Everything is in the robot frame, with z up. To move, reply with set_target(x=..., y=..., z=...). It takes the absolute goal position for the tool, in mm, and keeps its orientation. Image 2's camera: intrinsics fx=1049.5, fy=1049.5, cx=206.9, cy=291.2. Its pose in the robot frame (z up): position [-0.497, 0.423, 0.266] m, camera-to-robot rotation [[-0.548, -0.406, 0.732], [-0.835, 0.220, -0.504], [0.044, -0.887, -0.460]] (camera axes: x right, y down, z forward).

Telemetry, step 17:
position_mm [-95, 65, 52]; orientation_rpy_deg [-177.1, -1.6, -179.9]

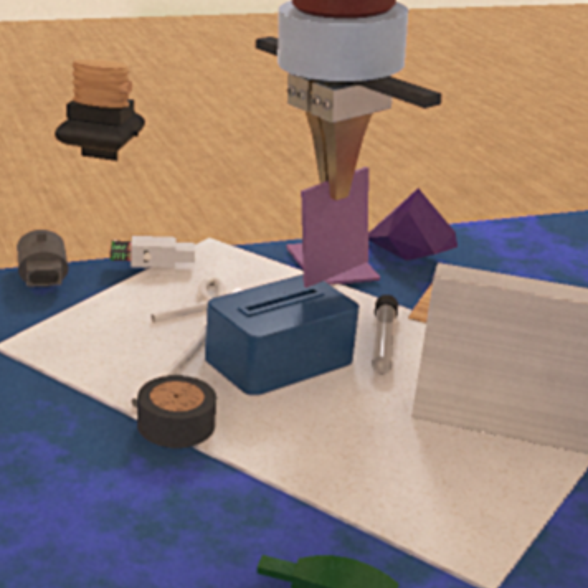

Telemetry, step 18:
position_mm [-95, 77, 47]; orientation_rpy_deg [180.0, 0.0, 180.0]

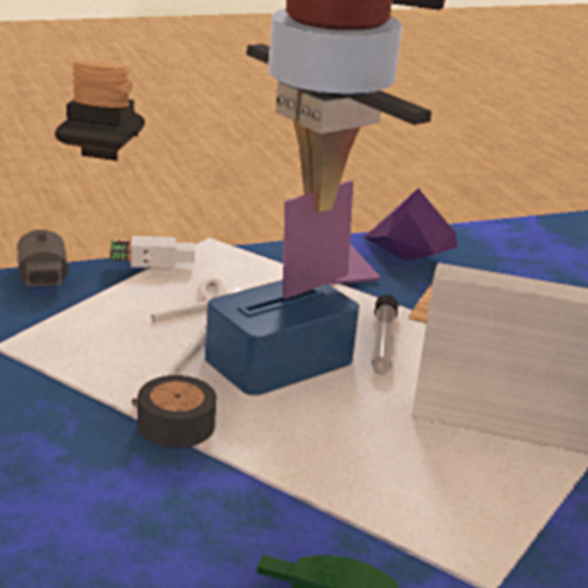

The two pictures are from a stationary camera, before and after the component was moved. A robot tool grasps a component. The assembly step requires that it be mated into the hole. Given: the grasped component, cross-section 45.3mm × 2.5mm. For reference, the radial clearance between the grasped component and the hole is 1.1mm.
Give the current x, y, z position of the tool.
[-95, 77, 47]
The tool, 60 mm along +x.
set_target(x=-35, y=77, z=47)
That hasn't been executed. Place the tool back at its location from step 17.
set_target(x=-95, y=65, z=52)
